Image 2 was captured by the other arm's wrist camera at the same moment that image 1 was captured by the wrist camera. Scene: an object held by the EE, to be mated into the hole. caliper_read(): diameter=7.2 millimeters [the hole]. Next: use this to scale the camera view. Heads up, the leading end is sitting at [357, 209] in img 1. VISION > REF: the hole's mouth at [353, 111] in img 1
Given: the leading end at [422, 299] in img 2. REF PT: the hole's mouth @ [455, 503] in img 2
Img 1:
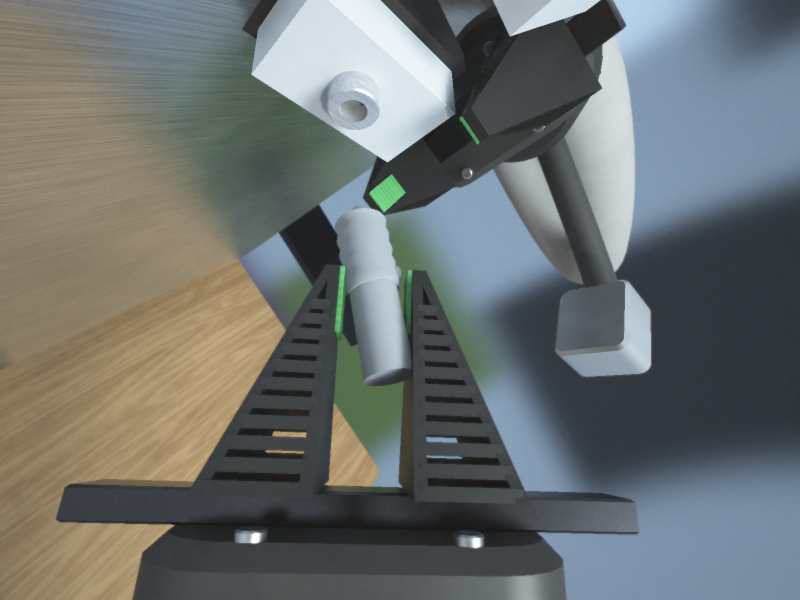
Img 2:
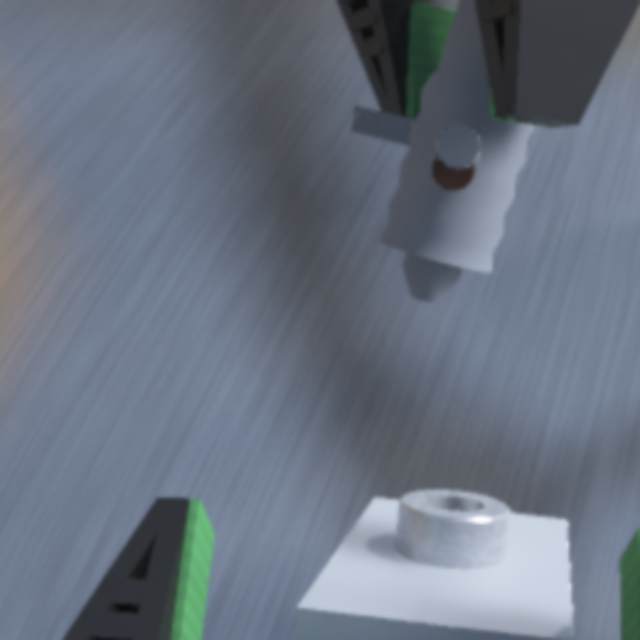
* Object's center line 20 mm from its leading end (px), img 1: [370, 276]
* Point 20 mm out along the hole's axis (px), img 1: [352, 175]
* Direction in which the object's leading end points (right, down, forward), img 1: [-0.20, -0.88, 0.44]
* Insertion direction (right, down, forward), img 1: [-0.03, -0.93, 0.36]
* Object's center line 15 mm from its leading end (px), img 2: [460, 168]
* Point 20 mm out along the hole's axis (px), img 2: [471, 337]
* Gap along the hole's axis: 24.2 mm
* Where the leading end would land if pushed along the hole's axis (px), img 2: [403, 510]
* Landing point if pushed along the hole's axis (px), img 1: [358, 134]
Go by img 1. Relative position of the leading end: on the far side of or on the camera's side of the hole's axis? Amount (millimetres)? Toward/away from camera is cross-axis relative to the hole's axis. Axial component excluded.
8.0 mm to the far side
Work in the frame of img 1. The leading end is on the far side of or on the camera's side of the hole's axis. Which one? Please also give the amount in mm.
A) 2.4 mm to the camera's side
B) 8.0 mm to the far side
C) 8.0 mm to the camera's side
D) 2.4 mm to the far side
B
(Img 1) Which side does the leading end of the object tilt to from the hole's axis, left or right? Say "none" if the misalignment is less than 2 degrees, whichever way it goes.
Left
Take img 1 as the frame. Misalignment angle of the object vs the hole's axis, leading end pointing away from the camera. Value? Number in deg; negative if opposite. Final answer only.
7
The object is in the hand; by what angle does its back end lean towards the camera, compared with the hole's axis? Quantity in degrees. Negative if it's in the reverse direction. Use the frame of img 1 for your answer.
7
